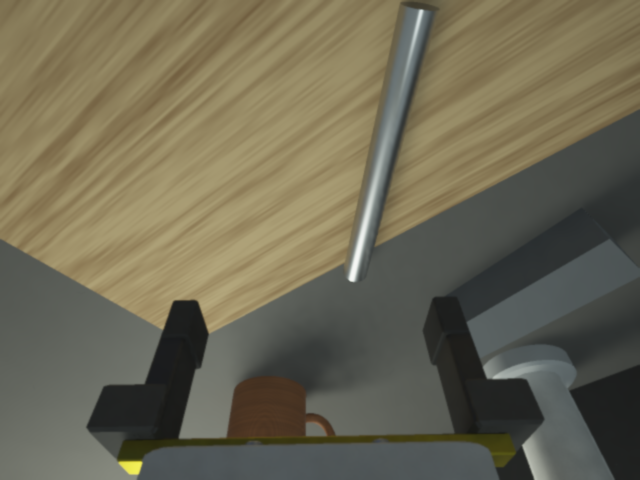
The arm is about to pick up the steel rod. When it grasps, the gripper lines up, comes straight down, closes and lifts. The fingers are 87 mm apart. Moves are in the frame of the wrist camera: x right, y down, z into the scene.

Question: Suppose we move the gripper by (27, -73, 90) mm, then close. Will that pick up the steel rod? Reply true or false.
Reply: true
